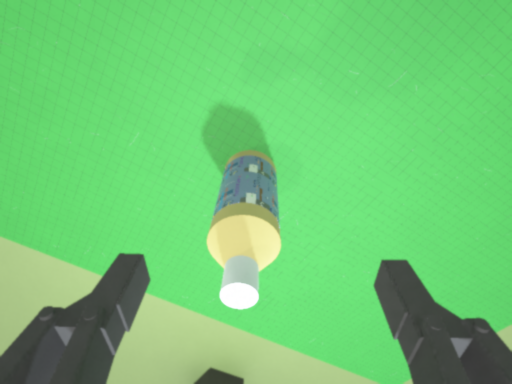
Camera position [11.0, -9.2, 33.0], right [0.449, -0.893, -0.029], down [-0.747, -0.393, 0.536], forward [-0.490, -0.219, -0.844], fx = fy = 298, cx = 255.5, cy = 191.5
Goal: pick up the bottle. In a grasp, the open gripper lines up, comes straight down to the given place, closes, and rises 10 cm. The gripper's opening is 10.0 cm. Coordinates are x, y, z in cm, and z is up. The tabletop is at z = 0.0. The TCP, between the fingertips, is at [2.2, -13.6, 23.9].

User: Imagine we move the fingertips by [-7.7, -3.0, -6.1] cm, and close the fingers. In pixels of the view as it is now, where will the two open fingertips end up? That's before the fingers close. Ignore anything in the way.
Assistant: [185, 283] and [317, 287]

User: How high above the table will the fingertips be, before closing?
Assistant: 17.8 cm

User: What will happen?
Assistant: It's held firmly, and lifts cleanly.

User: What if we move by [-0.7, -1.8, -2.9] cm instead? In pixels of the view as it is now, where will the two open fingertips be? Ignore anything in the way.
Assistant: [194, 246] and [378, 250]

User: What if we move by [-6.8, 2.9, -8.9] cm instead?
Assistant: [126, 223] and [254, 226]
